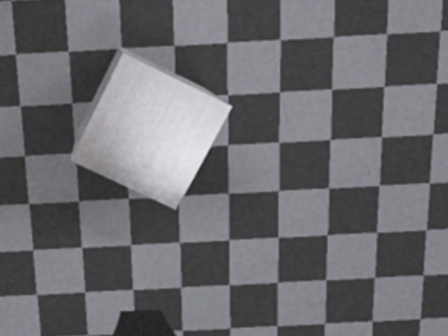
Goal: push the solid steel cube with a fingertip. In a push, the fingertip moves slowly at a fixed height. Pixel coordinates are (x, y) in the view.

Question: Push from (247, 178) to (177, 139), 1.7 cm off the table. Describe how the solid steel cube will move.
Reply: It slides along with almost no turn.
